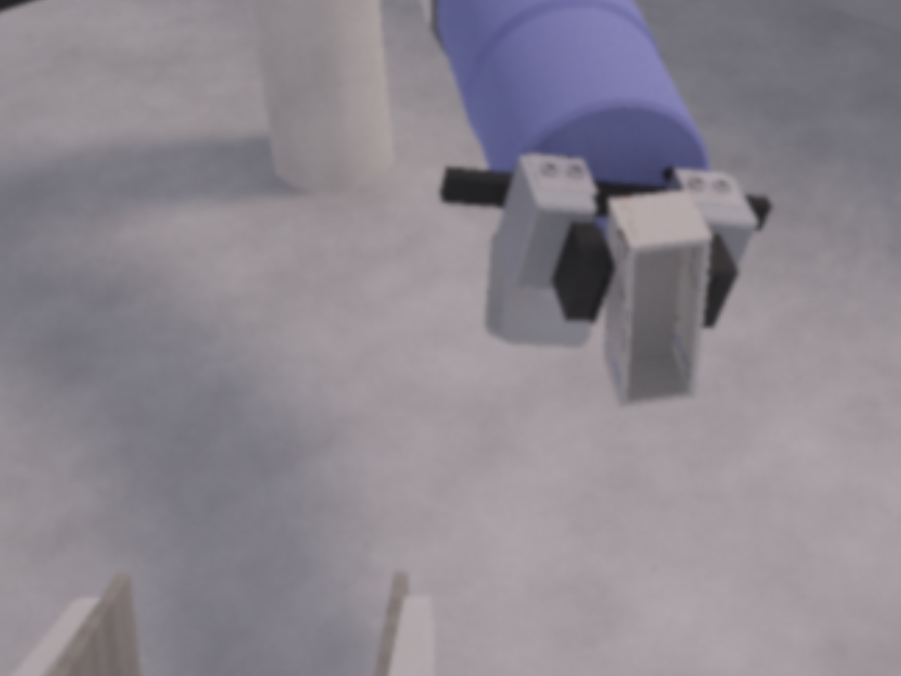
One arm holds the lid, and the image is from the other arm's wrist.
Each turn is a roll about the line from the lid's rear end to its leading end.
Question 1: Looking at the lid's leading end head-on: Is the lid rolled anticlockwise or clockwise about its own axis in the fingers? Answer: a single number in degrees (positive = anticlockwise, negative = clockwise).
15.1
